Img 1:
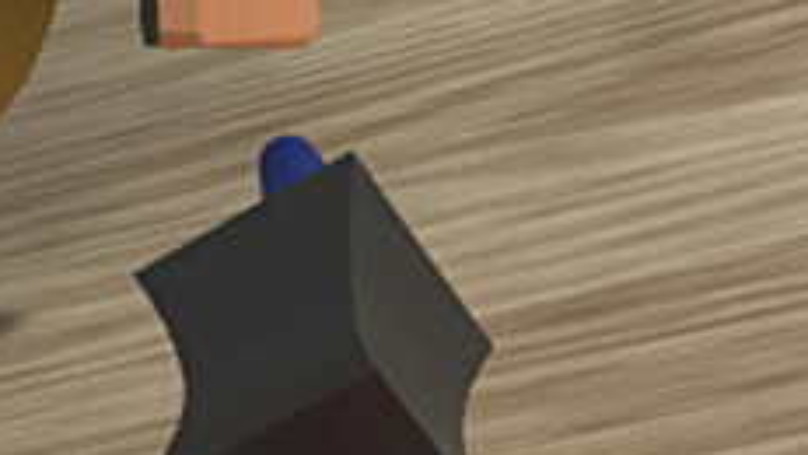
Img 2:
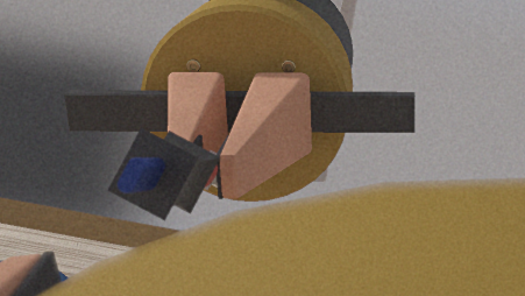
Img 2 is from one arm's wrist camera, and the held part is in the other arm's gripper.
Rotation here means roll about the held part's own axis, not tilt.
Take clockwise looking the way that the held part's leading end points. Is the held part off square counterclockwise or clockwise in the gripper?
counterclockwise
